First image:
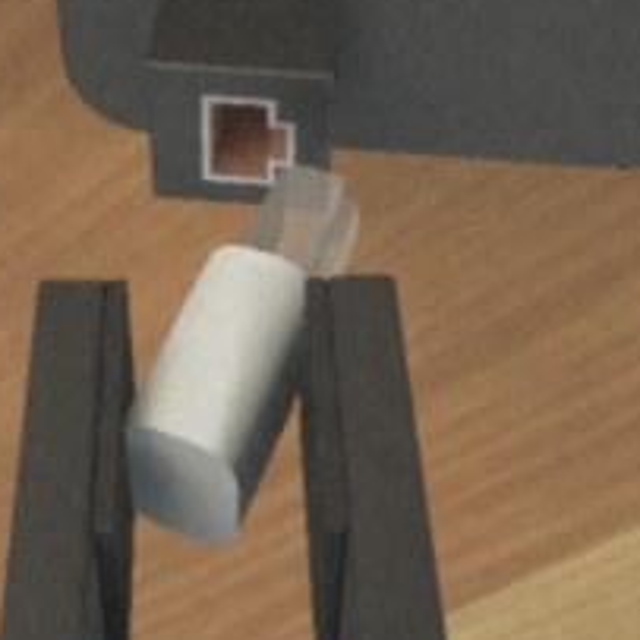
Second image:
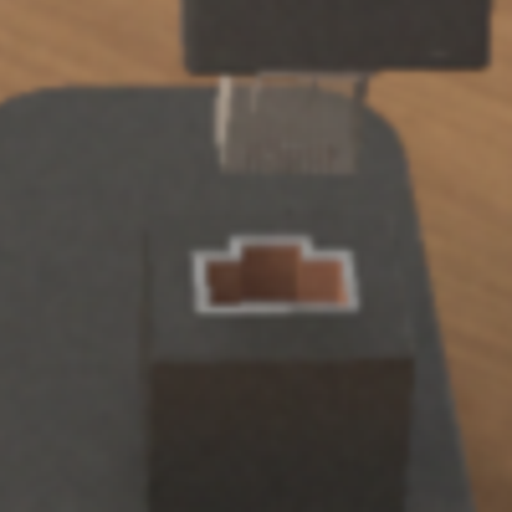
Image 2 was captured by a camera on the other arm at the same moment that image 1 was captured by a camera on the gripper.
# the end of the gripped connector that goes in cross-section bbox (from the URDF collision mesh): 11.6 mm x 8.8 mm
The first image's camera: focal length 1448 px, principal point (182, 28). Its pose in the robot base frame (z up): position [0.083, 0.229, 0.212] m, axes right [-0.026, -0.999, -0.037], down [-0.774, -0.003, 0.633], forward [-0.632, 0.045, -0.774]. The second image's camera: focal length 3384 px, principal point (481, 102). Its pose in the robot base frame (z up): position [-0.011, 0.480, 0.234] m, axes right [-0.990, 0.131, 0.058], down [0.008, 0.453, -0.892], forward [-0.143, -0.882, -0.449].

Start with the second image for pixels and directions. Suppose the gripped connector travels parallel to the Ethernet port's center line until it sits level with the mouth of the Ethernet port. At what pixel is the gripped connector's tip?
(281, 220)
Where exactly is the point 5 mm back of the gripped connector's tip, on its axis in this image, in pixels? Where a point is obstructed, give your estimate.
(290, 107)
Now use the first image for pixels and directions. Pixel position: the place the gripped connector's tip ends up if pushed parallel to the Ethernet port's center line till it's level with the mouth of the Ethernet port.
(317, 154)
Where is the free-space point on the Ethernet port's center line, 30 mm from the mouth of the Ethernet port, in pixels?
(207, 344)
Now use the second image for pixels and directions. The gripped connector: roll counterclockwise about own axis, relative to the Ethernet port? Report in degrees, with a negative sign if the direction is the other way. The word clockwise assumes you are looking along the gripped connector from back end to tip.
0.0
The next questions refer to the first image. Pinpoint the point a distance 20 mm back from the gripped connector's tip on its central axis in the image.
(248, 337)
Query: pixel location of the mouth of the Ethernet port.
(238, 140)
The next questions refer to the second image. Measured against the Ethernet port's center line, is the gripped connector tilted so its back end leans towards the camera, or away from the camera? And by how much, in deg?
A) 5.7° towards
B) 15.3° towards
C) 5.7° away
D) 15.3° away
B
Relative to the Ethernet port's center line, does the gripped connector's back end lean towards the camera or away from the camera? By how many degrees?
15.3° towards
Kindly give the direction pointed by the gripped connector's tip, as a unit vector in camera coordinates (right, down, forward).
[-0.13, 0.67, 0.73]
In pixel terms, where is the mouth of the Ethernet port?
(275, 282)
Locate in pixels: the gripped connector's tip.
(285, 146)
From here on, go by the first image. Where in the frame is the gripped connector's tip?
(313, 202)
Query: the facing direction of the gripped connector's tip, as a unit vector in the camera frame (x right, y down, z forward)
[0.40, -0.61, 0.68]
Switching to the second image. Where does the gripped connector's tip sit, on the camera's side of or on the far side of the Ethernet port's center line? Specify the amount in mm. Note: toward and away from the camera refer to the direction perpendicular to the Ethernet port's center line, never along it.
9.3 mm to the far side
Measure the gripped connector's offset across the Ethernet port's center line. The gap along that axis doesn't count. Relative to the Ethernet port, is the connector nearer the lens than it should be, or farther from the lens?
Farther
